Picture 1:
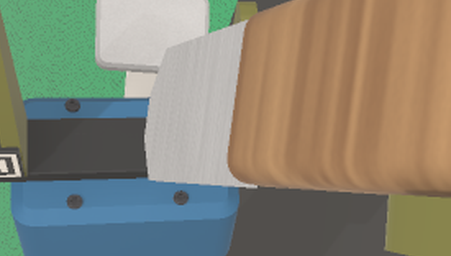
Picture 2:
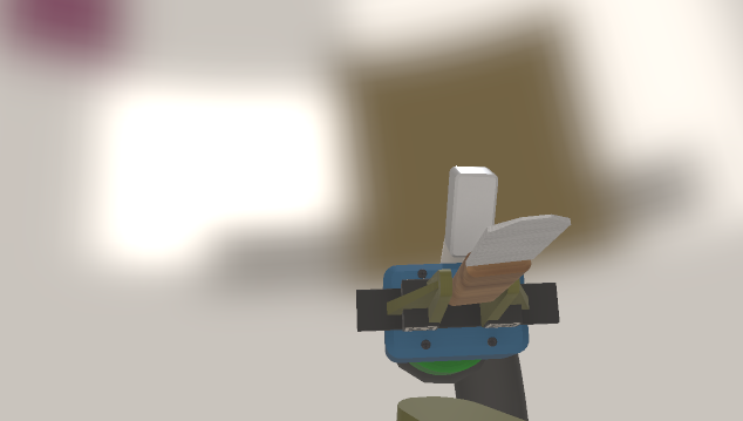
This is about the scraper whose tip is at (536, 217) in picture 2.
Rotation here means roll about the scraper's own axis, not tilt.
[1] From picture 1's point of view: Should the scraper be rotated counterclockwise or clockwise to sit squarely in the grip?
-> Counterclockwise

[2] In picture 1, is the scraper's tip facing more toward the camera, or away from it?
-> Away

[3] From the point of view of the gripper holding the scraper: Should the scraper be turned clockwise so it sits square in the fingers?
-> No

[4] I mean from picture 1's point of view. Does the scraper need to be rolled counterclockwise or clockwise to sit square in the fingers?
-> Counterclockwise
